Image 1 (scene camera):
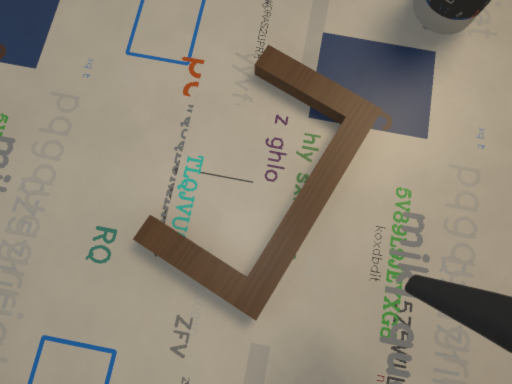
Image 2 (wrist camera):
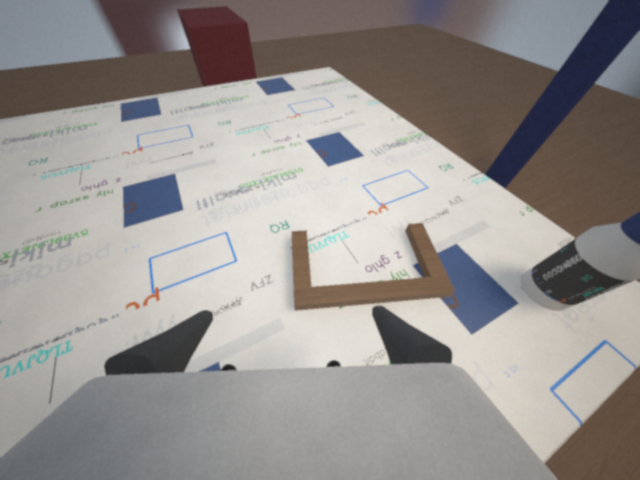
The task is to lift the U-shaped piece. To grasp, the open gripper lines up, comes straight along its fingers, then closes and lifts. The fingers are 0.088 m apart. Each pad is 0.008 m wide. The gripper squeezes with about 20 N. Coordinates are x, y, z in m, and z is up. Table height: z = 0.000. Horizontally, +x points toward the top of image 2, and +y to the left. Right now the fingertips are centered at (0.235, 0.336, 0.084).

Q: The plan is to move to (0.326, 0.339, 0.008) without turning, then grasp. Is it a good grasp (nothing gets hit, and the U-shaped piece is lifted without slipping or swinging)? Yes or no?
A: Yes

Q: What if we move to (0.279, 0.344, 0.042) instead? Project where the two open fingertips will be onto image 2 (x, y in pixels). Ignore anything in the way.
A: (236, 279) and (345, 277)

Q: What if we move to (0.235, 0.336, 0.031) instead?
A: (238, 340) and (357, 336)

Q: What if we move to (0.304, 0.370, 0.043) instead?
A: (212, 252) and (314, 250)

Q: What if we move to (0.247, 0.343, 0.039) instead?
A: (230, 320) and (349, 317)

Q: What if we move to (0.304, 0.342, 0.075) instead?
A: (234, 229) and (350, 227)

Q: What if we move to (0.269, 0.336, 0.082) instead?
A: (228, 263) and (364, 261)

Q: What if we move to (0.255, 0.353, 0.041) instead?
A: (217, 308) and (335, 304)

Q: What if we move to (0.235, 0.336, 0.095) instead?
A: (206, 309) and (375, 304)
